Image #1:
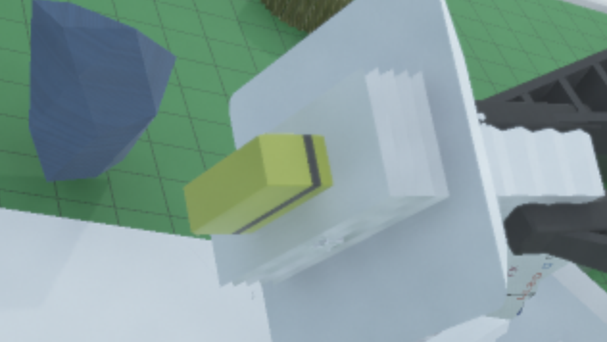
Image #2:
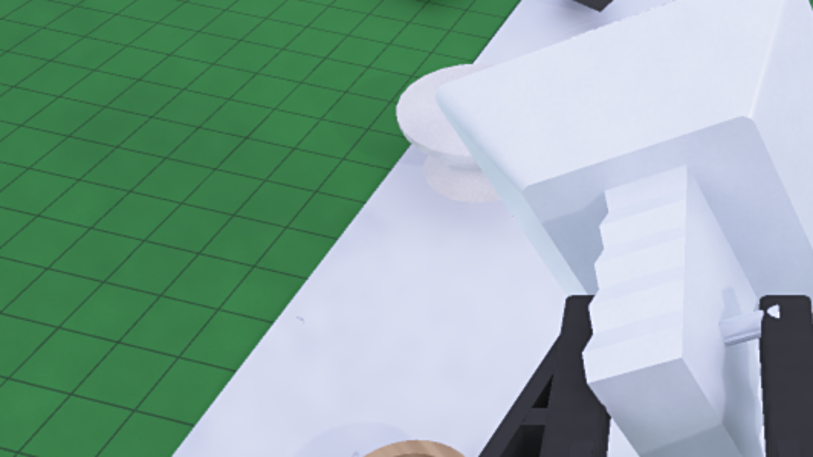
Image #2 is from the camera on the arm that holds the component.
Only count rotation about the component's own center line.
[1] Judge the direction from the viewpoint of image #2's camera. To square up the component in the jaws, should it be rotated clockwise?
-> yes
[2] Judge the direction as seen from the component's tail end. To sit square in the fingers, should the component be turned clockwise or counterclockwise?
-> clockwise
